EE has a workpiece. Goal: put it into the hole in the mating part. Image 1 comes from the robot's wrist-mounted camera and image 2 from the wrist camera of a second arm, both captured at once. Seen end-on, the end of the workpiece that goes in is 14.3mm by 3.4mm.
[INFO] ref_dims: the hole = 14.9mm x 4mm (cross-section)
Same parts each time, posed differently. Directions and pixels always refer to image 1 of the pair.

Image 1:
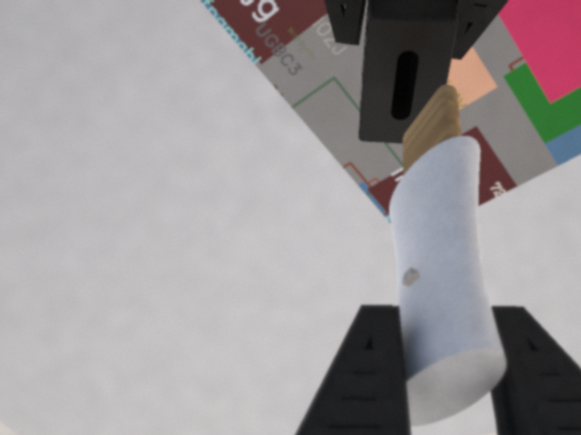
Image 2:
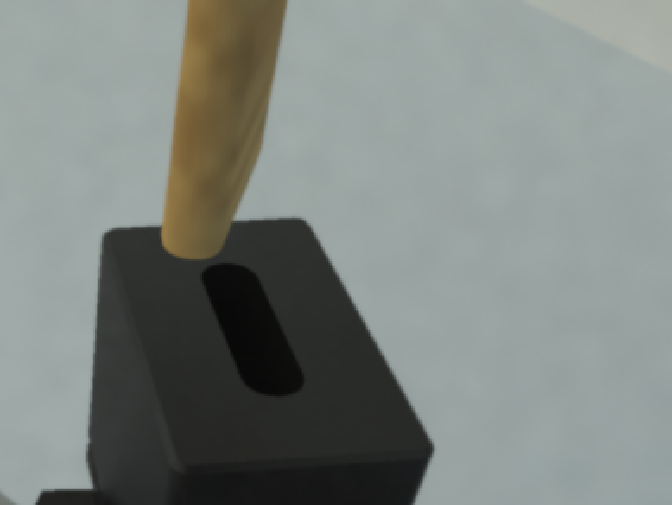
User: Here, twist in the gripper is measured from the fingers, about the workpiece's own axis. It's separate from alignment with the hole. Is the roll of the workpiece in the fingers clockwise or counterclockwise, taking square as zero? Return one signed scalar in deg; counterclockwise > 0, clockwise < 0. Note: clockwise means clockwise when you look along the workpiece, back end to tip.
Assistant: -25.6

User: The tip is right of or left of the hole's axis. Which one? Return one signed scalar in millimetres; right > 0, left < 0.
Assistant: +4.3

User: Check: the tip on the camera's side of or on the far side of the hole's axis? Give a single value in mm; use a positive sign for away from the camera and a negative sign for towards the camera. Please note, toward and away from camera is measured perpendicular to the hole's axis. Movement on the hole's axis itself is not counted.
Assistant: -0.4

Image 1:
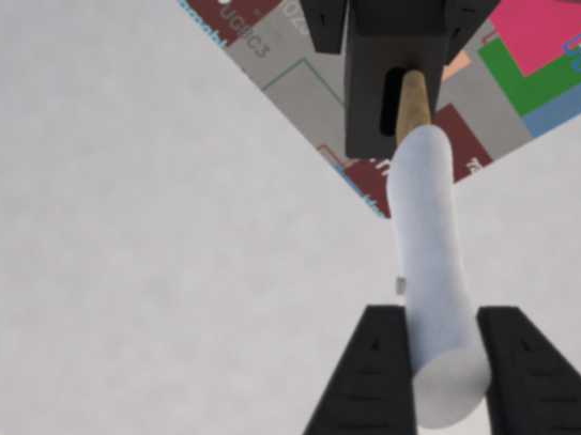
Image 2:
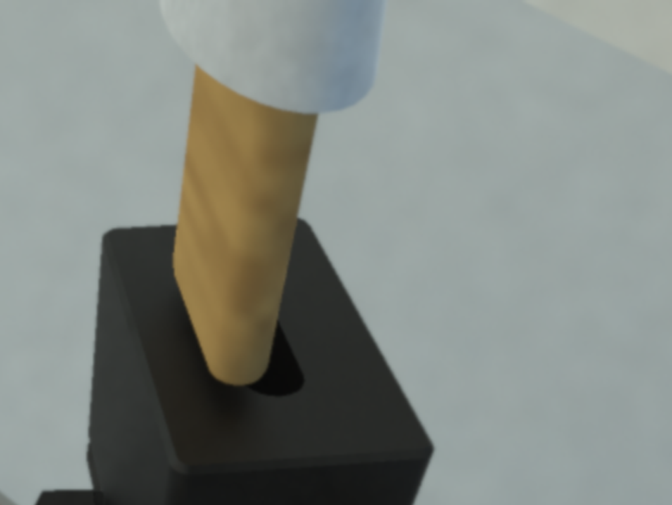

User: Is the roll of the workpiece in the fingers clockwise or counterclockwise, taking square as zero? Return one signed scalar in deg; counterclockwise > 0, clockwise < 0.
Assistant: 0.0

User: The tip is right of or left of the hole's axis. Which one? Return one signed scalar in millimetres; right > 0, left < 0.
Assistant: +2.8

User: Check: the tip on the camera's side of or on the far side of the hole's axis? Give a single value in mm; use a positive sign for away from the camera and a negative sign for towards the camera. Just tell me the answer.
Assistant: -0.3

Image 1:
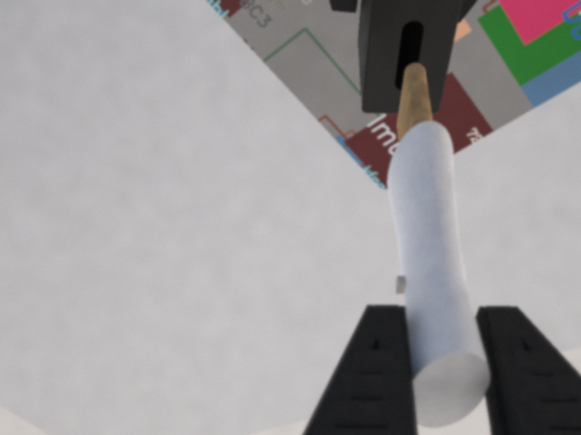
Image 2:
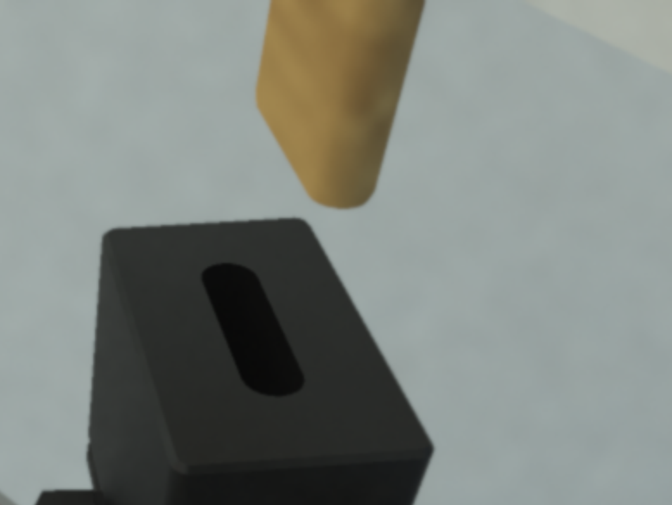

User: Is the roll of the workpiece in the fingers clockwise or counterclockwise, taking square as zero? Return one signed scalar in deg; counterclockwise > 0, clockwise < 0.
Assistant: 0.0

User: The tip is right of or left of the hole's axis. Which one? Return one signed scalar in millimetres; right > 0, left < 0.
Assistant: -0.6

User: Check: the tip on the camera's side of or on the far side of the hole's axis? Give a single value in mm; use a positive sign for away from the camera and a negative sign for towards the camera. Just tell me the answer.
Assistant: -1.5

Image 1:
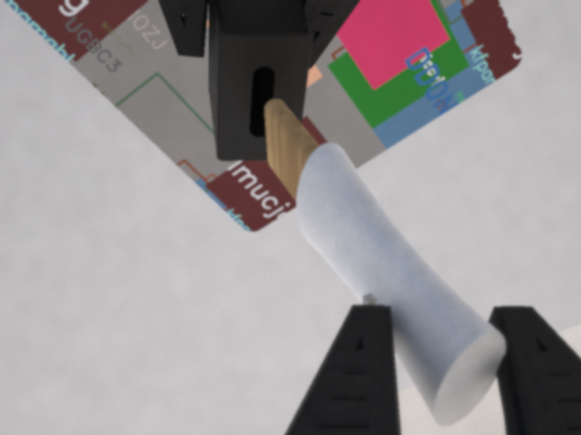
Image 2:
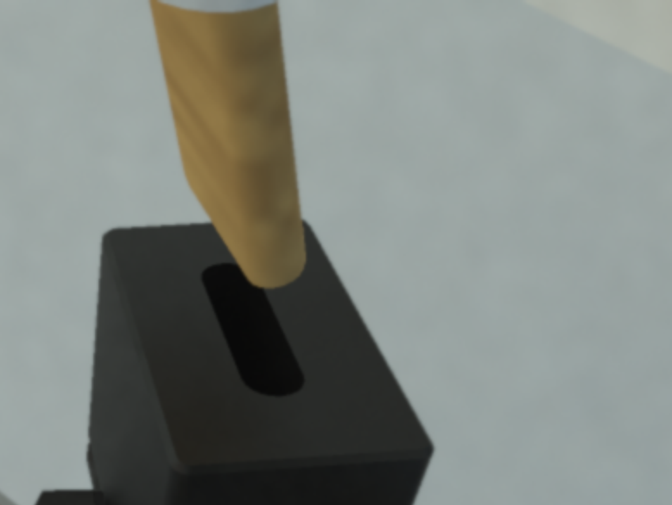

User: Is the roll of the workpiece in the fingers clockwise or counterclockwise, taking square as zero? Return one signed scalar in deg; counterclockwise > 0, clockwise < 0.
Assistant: +0.7

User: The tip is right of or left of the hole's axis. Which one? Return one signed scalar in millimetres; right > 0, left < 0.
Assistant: +1.2

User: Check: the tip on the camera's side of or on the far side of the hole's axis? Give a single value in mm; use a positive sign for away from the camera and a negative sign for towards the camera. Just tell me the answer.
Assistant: +1.1
